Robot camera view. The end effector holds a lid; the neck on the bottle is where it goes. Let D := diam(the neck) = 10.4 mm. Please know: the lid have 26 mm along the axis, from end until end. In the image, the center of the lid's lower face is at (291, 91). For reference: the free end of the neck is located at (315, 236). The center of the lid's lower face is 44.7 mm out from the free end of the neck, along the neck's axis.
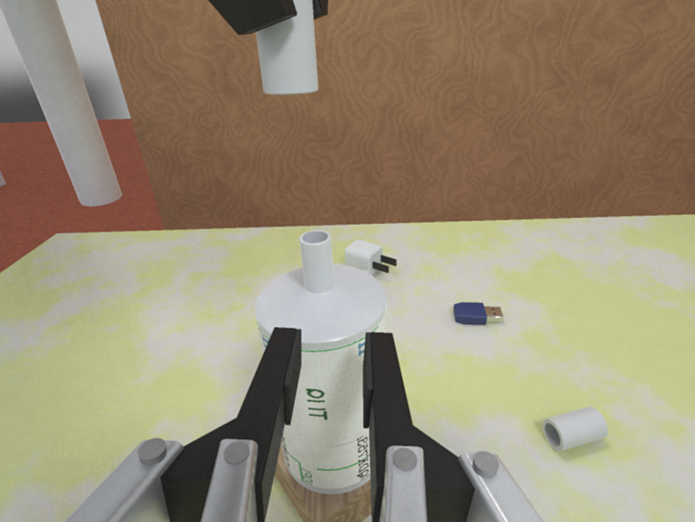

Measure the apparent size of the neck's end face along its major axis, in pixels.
32 px
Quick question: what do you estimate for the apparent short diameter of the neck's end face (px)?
14 px
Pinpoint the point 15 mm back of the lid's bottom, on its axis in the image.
(285, 30)
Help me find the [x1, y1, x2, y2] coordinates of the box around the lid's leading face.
[263, 88, 318, 94]
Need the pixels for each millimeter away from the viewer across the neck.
1.4
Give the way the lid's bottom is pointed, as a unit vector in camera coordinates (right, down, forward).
[0.02, 0.88, 0.47]
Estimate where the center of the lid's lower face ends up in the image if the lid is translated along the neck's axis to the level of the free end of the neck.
(306, 232)
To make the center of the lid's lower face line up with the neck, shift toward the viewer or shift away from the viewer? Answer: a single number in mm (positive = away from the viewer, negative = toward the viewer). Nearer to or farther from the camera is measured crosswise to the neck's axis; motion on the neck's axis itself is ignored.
-3.8
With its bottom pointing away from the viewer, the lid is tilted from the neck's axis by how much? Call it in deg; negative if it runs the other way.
-2
